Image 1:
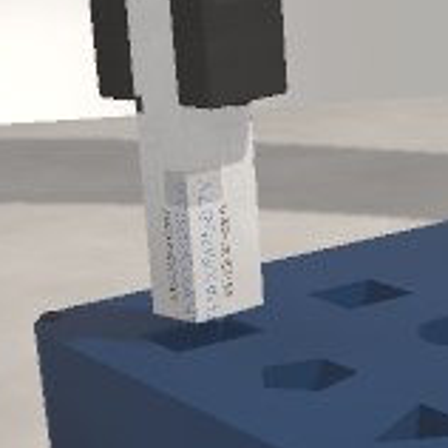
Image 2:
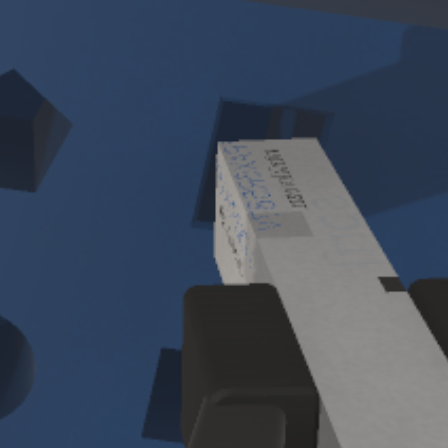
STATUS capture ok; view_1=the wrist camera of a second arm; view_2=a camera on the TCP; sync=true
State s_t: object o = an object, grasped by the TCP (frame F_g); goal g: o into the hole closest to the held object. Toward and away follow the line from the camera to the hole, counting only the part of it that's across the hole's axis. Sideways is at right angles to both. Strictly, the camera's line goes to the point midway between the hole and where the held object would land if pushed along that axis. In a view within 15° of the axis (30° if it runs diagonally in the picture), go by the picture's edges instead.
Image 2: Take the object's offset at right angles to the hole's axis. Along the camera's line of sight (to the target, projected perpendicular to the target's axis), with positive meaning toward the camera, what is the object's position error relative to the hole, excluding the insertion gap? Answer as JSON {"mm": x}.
{"mm": -1.6}
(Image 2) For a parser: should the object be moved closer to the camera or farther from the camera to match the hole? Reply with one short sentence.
It should be moved closer to the camera.
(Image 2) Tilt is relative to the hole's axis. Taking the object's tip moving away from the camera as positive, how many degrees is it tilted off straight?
-2°
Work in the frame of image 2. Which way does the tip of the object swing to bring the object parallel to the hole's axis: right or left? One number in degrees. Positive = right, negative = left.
0
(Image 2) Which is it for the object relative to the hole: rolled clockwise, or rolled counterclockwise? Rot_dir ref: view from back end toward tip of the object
Counterclockwise
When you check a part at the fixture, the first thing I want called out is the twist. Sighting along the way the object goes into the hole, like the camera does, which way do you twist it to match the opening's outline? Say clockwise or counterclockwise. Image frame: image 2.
clockwise
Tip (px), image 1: x=208, y=309
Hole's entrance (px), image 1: x=201, y=333
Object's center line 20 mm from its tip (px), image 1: x=200, y=199
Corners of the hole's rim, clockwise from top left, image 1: x=143, y=335, x=223, y=316, x=260, y=330, x=179, y=351
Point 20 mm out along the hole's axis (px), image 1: x=192, y=225
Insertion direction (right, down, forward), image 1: [0.07, 0.90, 0.43]
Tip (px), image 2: x=263, y=197
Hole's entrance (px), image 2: x=261, y=171
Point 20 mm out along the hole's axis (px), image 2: x=292, y=238
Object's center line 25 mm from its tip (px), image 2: x=306, y=294
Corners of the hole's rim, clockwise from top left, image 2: x=224, y=102, x=328, y=117, x=296, y=236, x=197, y=223
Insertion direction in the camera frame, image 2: [0.04, -0.39, 0.92]
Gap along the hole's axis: 4.1 mm
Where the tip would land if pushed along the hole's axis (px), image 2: x=257, y=184
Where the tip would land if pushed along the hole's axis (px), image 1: x=210, y=330
